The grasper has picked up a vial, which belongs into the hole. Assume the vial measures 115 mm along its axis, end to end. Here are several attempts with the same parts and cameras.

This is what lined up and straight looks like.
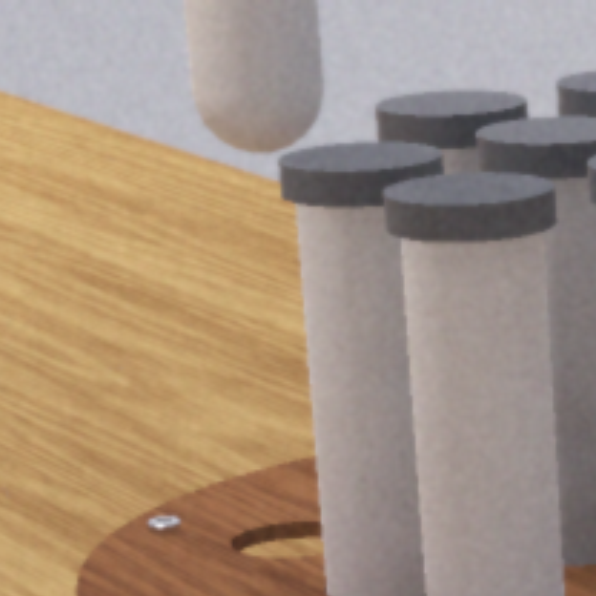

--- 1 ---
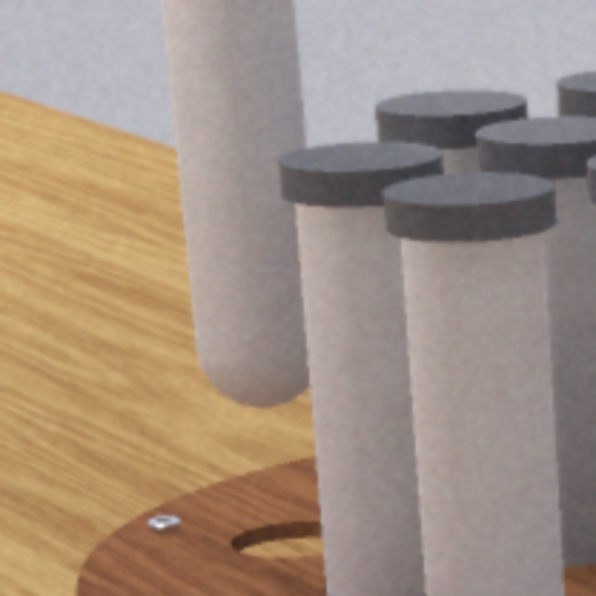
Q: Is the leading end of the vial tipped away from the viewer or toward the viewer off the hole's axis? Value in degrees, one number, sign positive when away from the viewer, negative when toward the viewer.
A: 0
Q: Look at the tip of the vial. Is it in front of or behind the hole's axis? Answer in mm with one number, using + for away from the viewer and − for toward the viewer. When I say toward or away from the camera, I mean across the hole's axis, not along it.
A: 5.4
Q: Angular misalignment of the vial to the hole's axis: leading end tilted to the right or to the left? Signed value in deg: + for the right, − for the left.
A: 0
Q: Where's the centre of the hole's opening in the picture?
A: (296, 539)
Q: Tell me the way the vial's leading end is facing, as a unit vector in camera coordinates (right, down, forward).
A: [0.03, 0.94, 0.34]

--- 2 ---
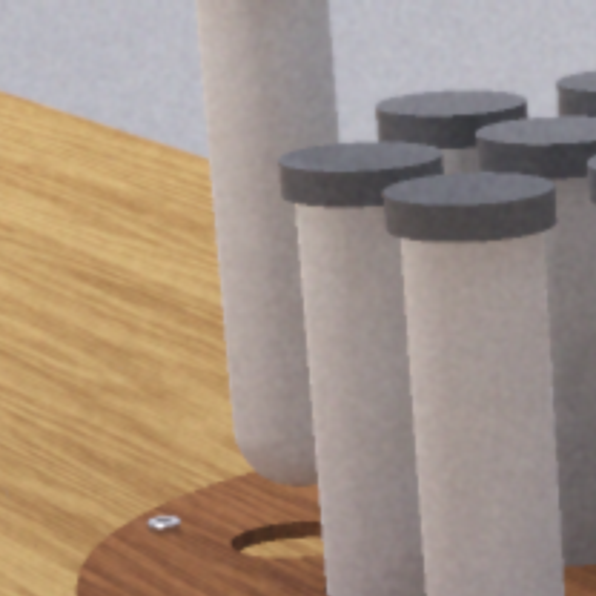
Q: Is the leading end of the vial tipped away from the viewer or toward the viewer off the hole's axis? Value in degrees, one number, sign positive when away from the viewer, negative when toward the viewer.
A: 0
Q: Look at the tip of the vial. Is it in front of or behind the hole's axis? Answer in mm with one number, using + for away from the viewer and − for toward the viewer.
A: -0.7
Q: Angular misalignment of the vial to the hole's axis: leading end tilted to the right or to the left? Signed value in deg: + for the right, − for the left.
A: 0
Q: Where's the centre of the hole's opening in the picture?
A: (296, 539)
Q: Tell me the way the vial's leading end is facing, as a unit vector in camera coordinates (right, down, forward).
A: [0.02, 0.94, 0.35]

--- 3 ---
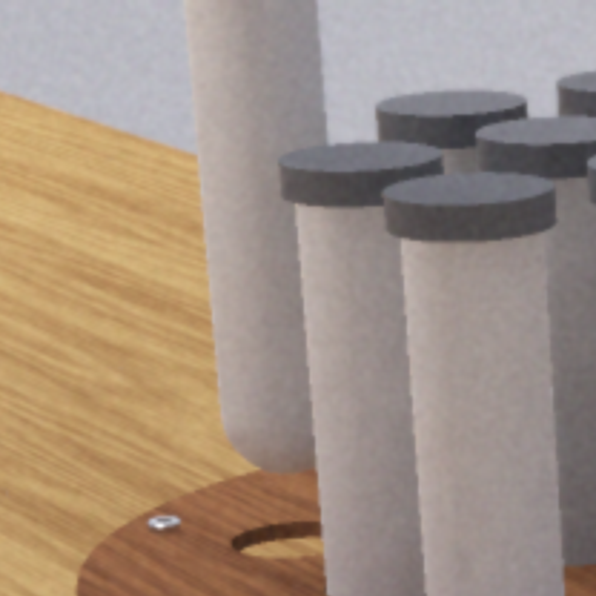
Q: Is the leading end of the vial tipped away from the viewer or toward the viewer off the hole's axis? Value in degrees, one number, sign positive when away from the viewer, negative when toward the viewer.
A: 0
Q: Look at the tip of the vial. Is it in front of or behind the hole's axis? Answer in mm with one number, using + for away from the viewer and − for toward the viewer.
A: -0.1
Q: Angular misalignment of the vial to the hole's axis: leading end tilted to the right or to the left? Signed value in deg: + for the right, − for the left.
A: 0
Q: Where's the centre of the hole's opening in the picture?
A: (296, 539)
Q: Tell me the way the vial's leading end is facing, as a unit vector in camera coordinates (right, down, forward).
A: [0.02, 0.94, 0.35]

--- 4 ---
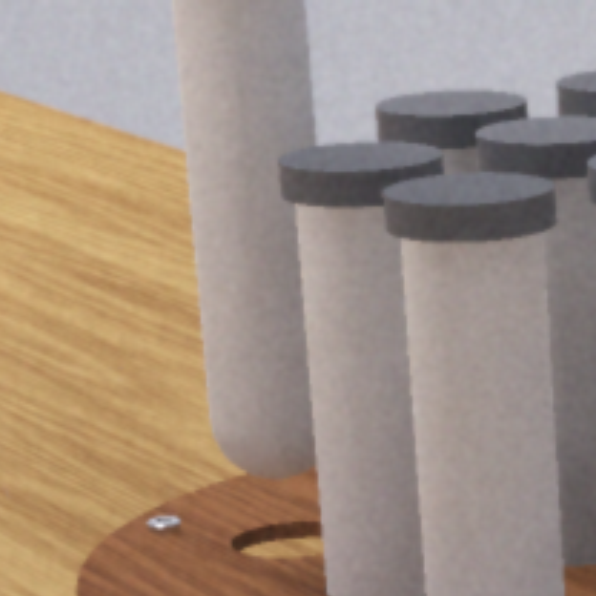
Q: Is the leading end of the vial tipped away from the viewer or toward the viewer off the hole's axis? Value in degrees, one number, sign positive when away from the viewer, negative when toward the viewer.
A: 0
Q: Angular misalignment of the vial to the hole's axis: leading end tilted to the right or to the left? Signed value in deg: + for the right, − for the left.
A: 0
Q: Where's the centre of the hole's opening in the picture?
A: (296, 539)
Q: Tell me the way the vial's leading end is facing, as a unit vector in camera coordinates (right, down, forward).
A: [0.02, 0.94, 0.35]

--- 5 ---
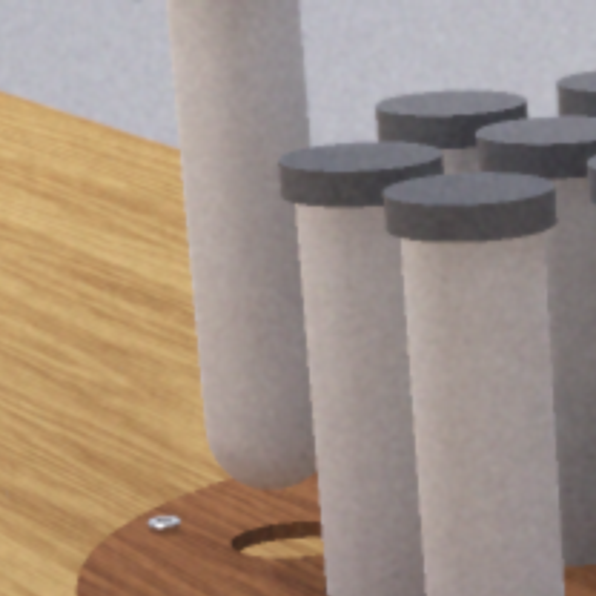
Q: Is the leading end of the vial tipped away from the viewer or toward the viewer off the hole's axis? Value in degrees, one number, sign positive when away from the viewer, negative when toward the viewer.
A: 0
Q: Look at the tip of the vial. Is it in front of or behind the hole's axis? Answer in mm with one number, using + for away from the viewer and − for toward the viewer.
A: 2.0
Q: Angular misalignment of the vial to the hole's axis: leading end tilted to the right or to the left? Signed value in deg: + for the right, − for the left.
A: 0
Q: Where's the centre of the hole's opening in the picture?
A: (296, 539)
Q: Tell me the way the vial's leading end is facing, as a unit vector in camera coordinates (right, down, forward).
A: [0.02, 0.94, 0.35]

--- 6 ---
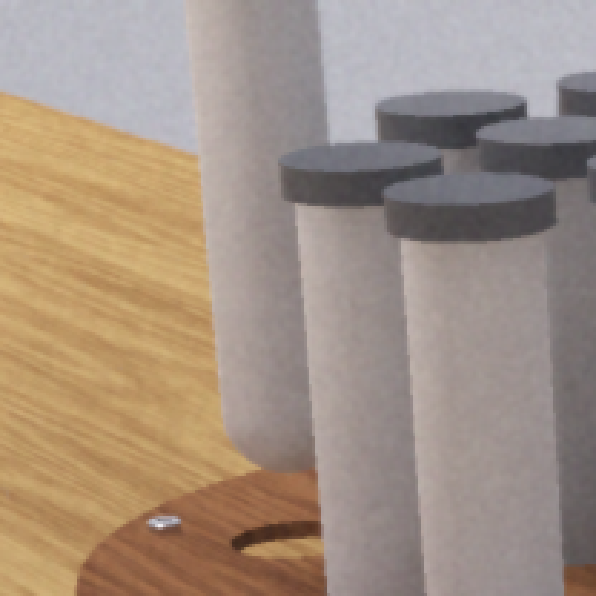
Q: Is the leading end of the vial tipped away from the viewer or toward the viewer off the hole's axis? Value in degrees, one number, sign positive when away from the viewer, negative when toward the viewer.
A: 0
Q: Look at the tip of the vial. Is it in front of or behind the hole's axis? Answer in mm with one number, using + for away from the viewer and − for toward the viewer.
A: 0.3
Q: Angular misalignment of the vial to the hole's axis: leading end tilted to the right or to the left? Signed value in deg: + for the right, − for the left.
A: 0
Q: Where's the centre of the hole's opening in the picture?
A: (296, 539)
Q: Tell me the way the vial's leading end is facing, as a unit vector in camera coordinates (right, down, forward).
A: [0.02, 0.94, 0.35]

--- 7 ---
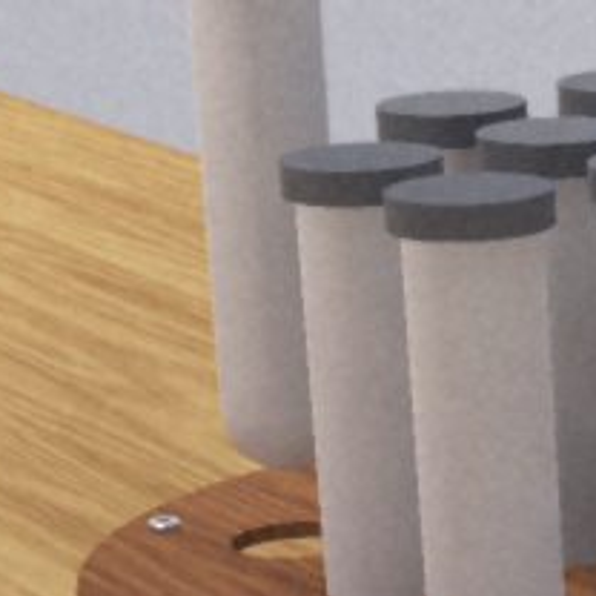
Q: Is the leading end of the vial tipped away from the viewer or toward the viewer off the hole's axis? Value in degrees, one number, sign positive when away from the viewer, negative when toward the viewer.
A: 0
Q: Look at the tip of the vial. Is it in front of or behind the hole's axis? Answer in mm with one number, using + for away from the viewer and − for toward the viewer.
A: 0.1
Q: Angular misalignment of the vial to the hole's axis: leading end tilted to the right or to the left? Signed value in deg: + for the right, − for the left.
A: 0
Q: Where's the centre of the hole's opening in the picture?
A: (296, 539)
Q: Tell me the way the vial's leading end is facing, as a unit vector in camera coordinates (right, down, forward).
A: [0.01, 0.94, 0.35]
